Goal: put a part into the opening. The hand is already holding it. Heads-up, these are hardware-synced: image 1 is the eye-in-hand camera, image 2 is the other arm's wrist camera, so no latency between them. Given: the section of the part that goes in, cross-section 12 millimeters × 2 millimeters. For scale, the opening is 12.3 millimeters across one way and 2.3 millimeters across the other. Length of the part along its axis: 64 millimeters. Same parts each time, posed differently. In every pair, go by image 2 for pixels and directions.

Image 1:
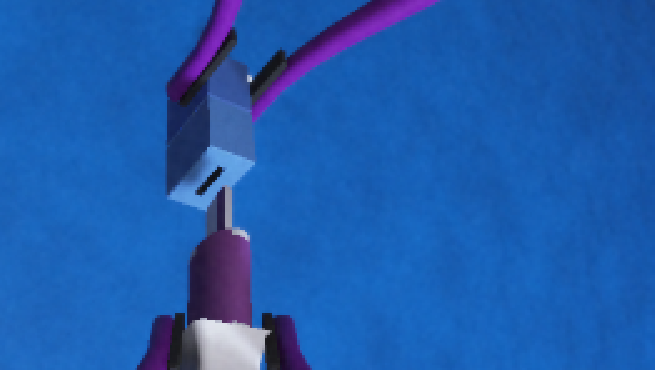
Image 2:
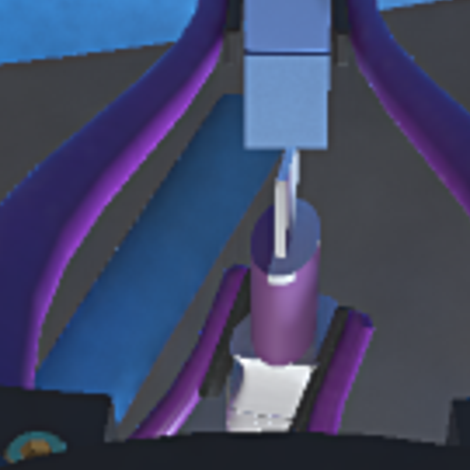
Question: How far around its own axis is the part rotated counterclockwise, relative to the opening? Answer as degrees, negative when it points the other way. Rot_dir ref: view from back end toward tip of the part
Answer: 9
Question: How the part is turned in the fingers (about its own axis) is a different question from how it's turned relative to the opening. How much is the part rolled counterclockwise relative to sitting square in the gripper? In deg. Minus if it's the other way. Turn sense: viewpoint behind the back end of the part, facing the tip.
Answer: -23
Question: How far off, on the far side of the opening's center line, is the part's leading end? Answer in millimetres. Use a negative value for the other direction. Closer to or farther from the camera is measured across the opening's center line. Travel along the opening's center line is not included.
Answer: -3.9
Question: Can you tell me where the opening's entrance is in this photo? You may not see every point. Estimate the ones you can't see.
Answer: (286, 115)
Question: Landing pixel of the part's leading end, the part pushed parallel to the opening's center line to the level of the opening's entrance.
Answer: (287, 126)

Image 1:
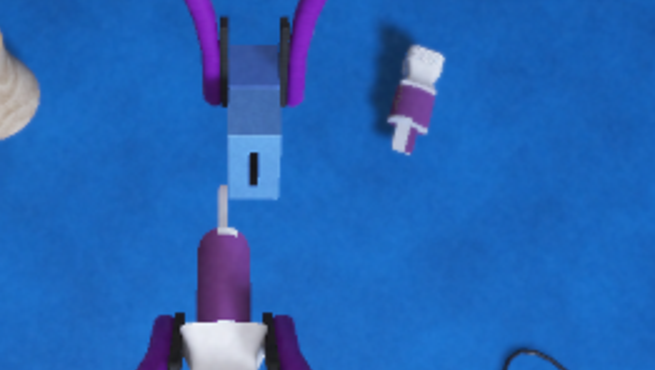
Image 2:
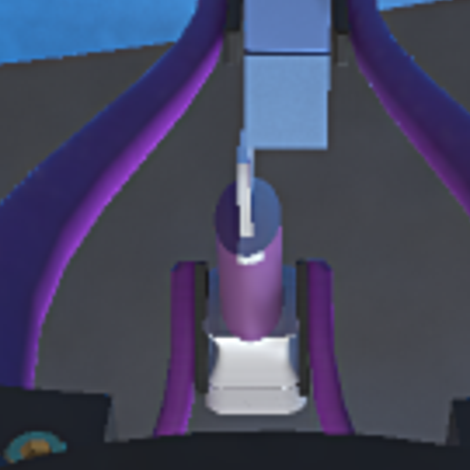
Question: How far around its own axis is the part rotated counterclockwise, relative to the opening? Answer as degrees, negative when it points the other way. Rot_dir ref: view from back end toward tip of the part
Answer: 0
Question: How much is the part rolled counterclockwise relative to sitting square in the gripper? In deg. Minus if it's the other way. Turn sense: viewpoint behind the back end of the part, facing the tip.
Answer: 0
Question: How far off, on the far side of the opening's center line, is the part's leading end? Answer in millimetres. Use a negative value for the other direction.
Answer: 2.0
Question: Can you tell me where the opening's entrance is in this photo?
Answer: (286, 115)
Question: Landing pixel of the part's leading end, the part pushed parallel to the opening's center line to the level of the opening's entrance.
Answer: (243, 109)
